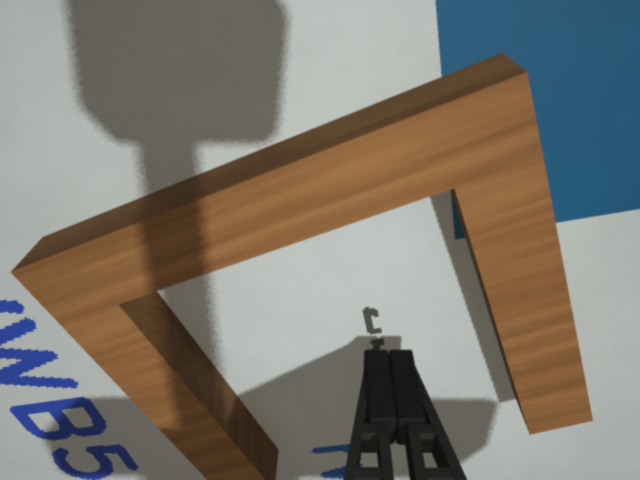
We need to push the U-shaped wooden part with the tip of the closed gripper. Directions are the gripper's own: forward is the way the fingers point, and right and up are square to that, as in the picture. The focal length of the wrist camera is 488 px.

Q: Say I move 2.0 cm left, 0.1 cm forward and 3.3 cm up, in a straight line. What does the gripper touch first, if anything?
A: Nothing

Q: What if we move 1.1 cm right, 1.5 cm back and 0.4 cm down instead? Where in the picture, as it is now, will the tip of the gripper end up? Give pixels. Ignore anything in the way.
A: (429, 410)

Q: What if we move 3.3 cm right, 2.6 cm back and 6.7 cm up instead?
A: (595, 213)
